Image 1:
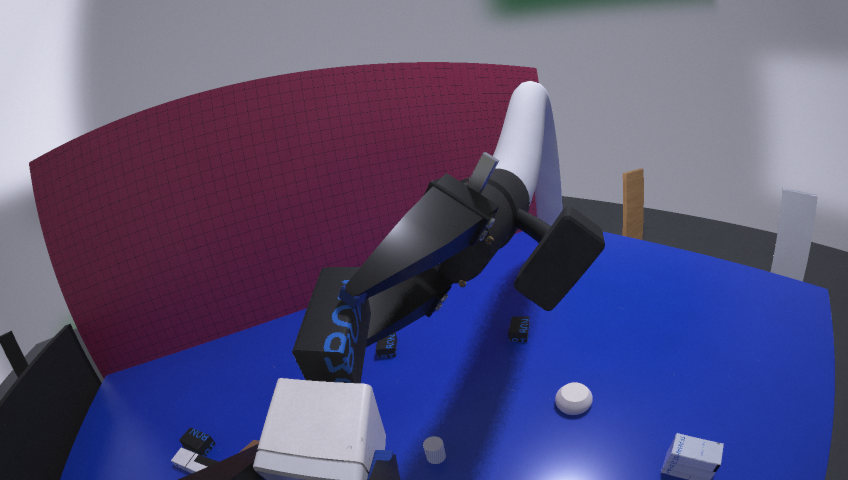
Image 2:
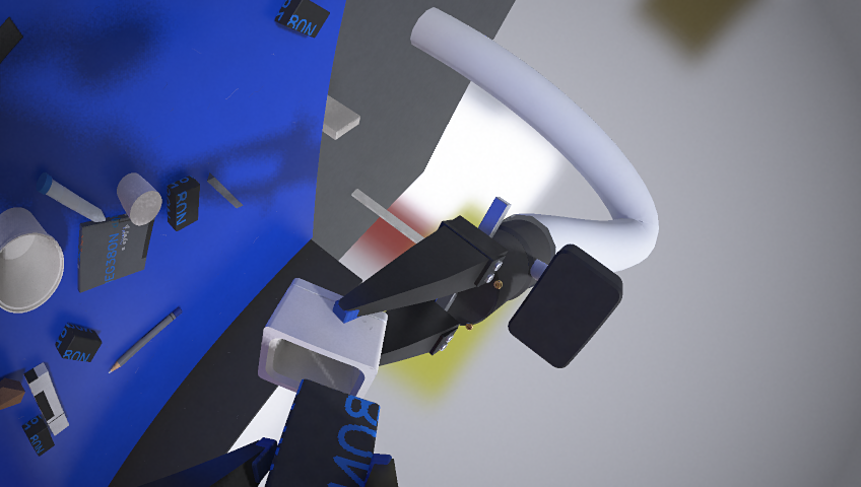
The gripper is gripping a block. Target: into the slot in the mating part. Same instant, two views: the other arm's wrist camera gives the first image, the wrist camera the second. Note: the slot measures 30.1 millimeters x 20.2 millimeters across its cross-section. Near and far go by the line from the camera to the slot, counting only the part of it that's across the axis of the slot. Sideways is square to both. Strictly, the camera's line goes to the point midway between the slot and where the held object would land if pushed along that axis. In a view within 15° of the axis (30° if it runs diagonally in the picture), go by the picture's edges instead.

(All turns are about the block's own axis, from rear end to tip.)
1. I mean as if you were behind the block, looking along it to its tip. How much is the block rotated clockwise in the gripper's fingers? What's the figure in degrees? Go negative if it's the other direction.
24.1
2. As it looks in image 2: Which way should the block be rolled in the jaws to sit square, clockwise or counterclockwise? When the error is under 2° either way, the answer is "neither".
Counterclockwise
